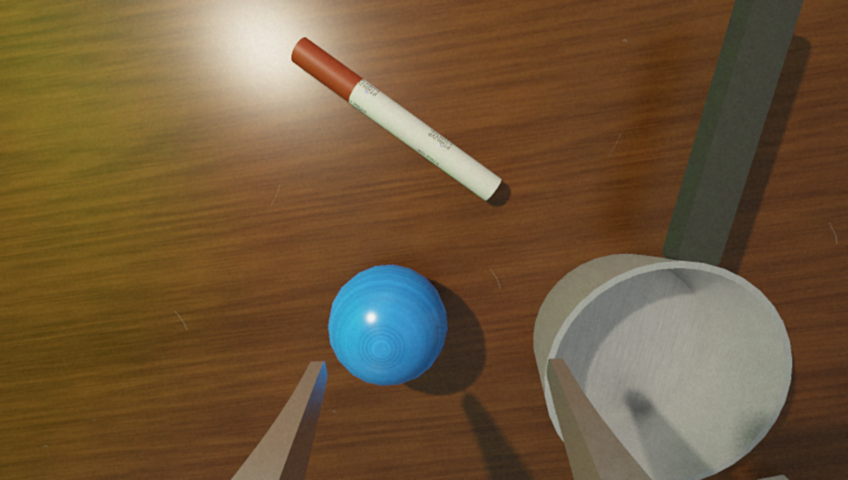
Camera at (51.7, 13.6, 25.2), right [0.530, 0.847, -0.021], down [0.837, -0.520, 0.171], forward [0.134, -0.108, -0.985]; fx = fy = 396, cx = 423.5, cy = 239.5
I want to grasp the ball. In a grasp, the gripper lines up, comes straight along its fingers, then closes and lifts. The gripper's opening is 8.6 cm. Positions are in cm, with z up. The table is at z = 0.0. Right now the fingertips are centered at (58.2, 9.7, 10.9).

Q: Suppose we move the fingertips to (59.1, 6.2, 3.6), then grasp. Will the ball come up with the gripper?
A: Yes.
